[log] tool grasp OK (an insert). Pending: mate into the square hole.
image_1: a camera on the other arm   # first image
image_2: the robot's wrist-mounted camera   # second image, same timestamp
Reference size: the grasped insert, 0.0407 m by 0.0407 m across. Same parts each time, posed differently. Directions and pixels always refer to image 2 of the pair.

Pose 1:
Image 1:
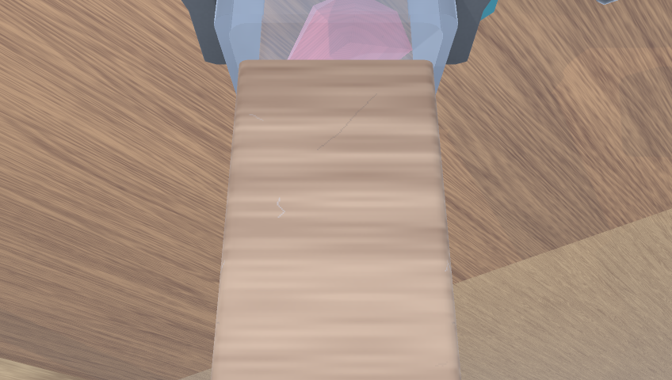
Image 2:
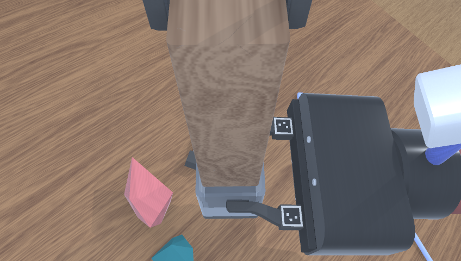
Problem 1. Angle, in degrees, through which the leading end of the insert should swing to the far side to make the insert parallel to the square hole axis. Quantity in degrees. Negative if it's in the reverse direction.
0.0
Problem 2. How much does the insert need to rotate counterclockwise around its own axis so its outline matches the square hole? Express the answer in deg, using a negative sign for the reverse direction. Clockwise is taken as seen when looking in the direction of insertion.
0.0
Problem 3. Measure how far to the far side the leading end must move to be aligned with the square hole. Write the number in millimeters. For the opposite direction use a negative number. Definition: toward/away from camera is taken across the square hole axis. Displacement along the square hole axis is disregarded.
0
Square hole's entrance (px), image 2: [230, 163]

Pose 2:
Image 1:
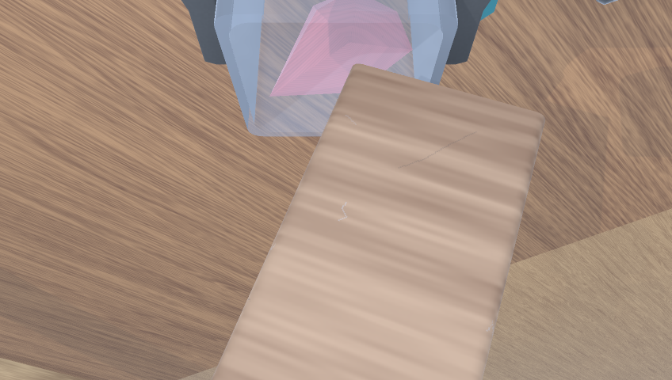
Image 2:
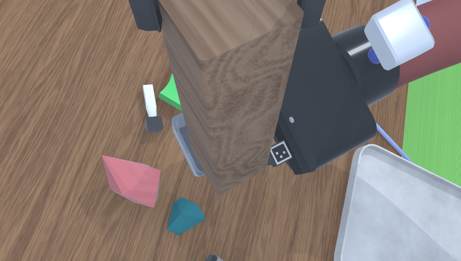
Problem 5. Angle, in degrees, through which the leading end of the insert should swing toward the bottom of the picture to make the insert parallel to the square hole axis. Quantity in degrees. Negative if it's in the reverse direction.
-19.1
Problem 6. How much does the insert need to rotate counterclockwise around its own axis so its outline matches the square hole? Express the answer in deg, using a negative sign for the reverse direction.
-2.7
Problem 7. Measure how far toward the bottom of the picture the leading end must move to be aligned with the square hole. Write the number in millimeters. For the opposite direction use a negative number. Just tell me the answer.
-21
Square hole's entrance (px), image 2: [213, 133]

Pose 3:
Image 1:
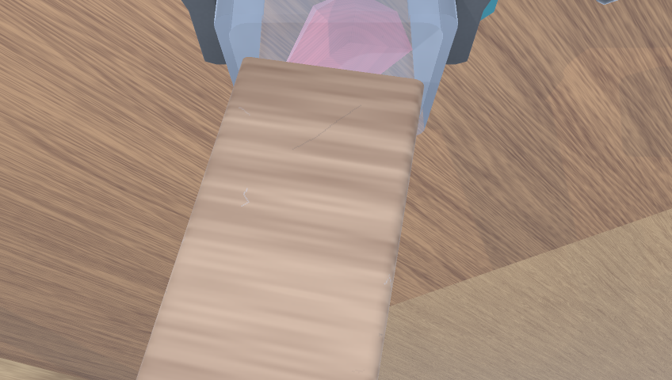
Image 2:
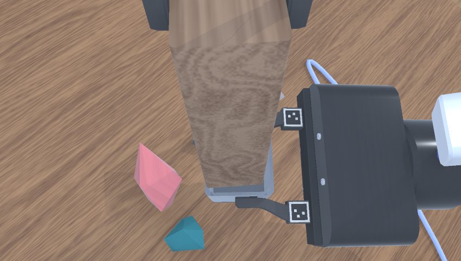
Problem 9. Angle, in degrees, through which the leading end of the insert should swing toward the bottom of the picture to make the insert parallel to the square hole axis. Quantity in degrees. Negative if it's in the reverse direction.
-11.4
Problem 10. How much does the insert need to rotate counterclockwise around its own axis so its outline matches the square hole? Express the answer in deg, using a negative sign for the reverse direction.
-3.0
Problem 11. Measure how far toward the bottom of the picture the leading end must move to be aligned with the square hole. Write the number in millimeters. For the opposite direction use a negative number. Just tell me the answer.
0
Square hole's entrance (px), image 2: [238, 161]

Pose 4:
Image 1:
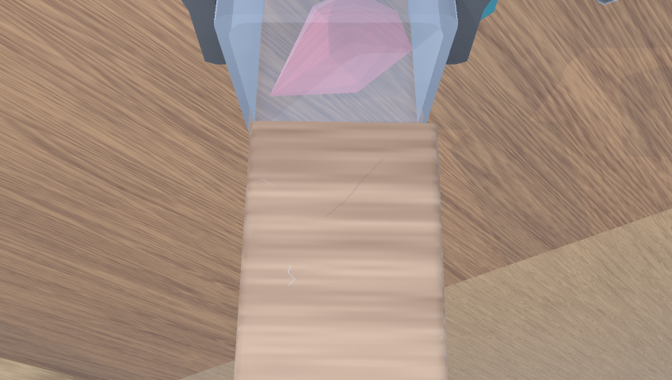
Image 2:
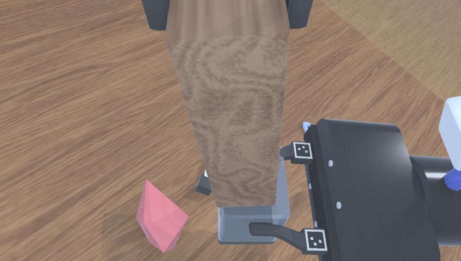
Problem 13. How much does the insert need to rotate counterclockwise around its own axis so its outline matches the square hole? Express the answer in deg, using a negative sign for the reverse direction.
0.0
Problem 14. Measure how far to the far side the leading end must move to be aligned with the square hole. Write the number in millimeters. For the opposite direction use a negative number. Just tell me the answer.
4
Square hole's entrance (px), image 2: [253, 185]

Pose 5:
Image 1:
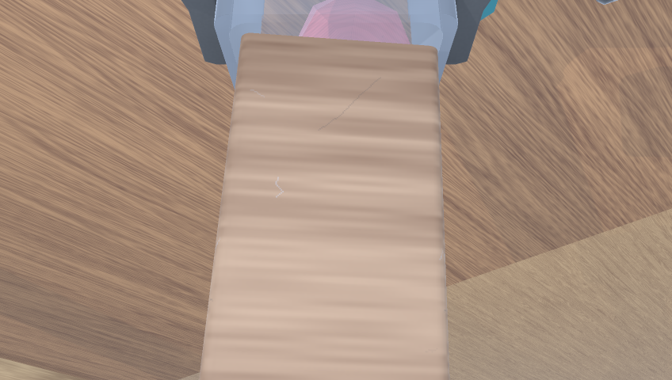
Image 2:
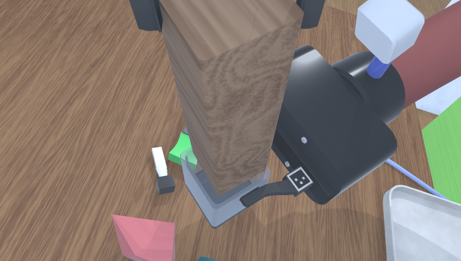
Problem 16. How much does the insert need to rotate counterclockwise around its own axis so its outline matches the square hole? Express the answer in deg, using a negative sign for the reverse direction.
3.7
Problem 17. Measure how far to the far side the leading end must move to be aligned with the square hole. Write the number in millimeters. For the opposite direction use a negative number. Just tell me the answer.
-2
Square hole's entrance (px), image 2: [225, 163]
